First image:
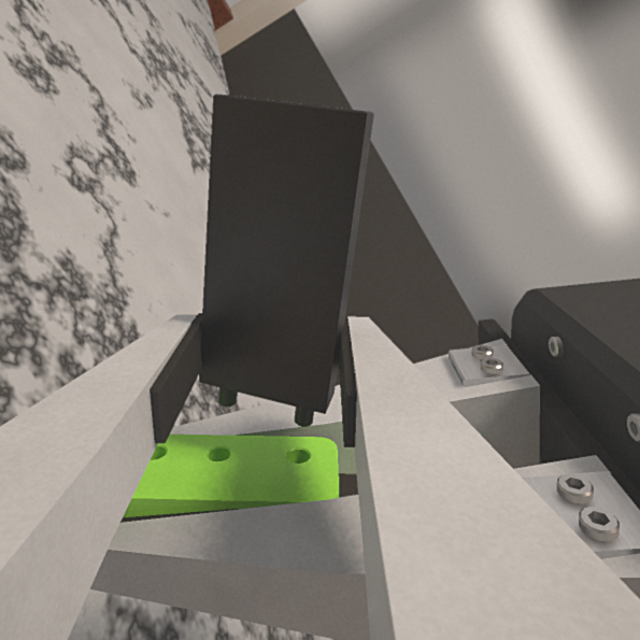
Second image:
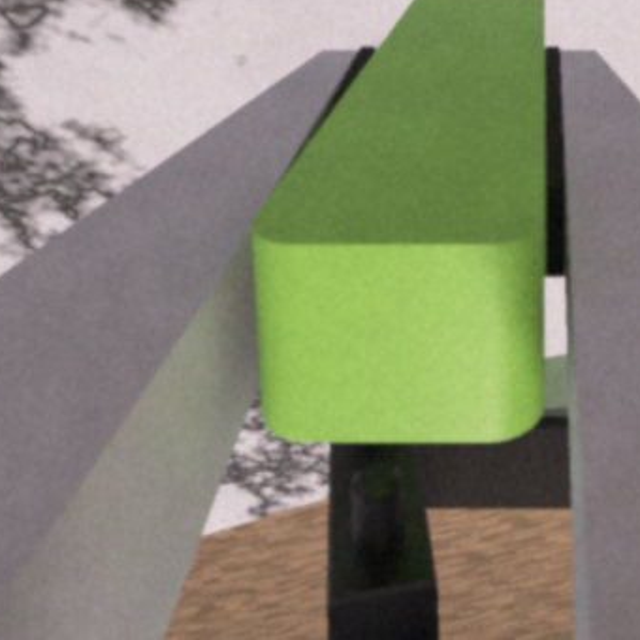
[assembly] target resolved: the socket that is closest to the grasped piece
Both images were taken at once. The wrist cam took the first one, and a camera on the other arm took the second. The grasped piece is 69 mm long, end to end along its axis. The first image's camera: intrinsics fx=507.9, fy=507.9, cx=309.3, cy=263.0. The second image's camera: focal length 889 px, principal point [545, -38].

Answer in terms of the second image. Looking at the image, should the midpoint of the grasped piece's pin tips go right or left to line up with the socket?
right
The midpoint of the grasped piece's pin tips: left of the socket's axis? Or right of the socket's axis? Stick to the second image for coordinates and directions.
left
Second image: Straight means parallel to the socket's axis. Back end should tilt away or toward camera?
away
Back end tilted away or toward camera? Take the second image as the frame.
toward
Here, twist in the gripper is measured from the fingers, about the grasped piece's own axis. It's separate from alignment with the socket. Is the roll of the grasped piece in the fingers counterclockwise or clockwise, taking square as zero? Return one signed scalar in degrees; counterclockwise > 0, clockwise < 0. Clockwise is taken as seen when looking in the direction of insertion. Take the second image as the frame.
-13
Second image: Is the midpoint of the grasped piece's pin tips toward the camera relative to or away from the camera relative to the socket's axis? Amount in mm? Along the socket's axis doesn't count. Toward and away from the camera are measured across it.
toward, 1.1 mm
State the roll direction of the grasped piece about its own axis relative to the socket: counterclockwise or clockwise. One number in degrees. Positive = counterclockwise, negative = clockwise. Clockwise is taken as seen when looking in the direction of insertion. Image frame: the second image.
-13
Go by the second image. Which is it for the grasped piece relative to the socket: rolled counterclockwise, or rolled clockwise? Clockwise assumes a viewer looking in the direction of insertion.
clockwise
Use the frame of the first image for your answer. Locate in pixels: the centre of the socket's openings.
[258, 454]
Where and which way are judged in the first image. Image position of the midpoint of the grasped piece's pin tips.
[264, 412]
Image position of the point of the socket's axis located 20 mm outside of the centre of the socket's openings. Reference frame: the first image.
[256, 378]
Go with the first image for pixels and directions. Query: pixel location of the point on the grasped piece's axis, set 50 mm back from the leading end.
[285, 202]
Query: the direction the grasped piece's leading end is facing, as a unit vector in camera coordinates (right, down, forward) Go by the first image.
[-0.11, 0.95, 0.30]
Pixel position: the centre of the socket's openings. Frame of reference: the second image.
[387, 308]
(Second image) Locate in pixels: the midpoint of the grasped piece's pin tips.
[372, 414]
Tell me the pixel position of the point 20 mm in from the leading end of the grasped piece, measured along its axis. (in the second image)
[380, 612]
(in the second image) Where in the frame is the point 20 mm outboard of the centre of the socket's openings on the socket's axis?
[392, 493]
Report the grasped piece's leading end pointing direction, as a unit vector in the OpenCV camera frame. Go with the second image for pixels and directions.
[-0.03, -1.00, -0.06]
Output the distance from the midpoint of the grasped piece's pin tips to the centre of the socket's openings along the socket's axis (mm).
10.2 mm
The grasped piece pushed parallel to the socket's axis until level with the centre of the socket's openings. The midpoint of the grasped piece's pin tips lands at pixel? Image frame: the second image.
[369, 317]
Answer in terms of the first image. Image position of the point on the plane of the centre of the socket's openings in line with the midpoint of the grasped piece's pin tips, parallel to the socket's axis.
[265, 450]
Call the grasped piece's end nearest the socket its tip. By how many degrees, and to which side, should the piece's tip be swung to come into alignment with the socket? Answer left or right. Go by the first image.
6 degrees, right
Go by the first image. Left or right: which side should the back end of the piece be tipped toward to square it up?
Left
